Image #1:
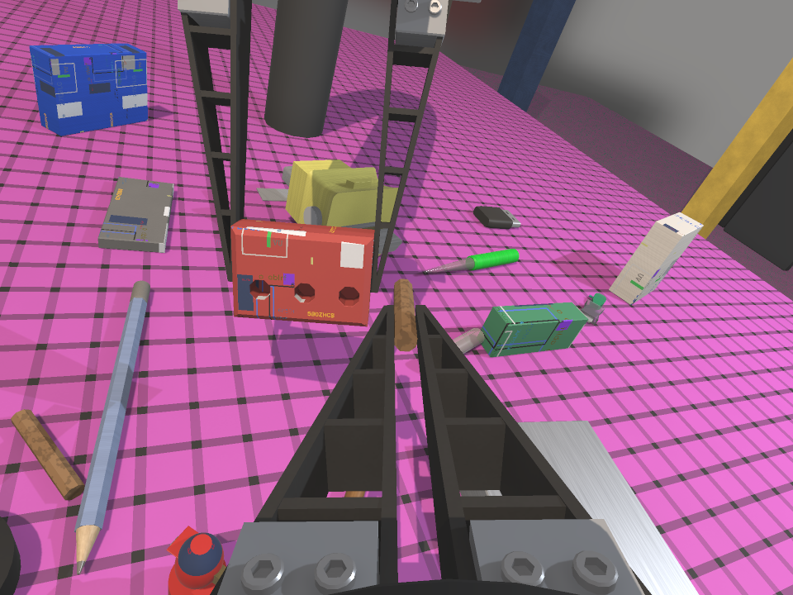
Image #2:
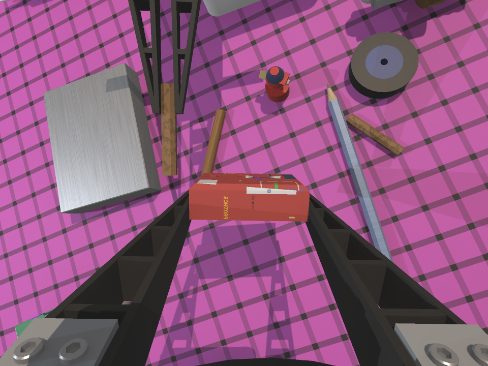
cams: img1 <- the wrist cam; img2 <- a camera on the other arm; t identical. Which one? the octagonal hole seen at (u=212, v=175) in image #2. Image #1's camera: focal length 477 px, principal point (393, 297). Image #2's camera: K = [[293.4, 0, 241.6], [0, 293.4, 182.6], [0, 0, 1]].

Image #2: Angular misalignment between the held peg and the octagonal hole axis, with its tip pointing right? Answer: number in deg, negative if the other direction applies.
0
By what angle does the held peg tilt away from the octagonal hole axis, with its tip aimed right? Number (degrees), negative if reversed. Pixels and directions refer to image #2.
0
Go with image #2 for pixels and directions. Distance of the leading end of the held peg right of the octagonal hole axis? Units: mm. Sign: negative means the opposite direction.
-21
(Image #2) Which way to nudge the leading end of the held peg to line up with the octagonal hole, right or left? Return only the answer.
right
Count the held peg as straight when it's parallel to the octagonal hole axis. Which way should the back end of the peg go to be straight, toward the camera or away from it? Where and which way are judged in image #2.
Toward the camera, by 3°.
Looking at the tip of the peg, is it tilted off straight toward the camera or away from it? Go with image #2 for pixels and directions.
Toward
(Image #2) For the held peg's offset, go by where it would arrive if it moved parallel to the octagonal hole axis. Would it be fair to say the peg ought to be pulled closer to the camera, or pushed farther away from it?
pushed
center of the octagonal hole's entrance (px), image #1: (348, 296)
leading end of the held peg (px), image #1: (402, 287)
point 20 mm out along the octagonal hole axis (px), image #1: (344, 317)
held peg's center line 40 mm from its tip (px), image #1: (405, 337)
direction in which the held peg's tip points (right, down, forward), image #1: [0.00, -0.39, 0.92]
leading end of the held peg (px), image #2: (169, 174)
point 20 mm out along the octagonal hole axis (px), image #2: (212, 136)
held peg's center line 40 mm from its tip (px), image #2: (168, 90)
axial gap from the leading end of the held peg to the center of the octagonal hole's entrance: 1 mm
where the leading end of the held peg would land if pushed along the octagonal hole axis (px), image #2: (169, 177)
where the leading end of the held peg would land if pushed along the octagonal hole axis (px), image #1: (402, 286)
